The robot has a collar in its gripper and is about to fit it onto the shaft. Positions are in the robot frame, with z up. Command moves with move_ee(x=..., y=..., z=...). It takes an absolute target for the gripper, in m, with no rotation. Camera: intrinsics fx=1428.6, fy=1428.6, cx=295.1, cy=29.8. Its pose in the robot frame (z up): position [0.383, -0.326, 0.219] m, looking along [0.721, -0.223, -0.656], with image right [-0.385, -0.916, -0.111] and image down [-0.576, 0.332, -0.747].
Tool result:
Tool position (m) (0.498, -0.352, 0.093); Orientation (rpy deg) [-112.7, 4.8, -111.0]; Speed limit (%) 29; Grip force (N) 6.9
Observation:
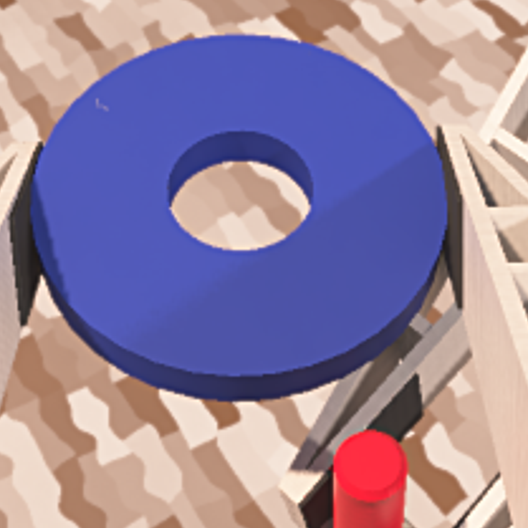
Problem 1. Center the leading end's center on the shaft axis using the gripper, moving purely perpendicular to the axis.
move_ee(x=0.467, y=-0.354, z=0.088)
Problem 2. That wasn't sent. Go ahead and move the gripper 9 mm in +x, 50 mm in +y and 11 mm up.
move_ee(x=0.507, y=-0.302, z=0.104)
